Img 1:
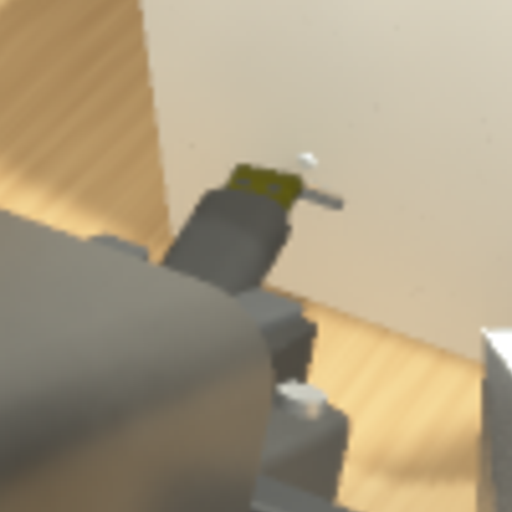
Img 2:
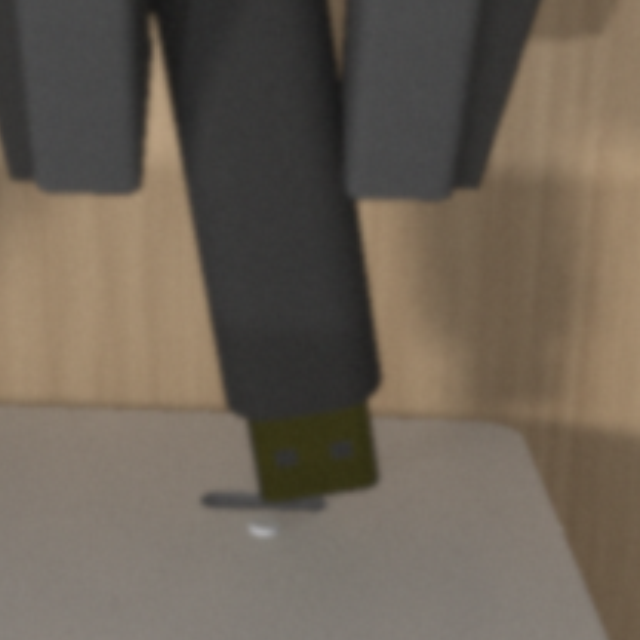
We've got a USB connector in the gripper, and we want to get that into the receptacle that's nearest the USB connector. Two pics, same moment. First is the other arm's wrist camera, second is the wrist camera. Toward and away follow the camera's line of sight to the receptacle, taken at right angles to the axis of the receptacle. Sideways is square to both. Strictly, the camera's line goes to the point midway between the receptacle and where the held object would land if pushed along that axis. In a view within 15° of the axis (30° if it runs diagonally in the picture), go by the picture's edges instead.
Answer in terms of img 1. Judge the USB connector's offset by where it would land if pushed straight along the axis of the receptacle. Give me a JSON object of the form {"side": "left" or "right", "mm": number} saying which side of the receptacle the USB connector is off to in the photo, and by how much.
{"side": "left", "mm": 4.3}
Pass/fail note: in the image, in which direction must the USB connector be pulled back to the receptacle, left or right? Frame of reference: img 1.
Right
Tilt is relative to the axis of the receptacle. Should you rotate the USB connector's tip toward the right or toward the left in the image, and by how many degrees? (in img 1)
Toward the right, 9°
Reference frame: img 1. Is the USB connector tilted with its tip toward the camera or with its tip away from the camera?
It's tilted 7° with its tip away from the camera.
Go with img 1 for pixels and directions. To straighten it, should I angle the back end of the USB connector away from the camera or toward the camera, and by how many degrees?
Away from the camera, 7 degrees
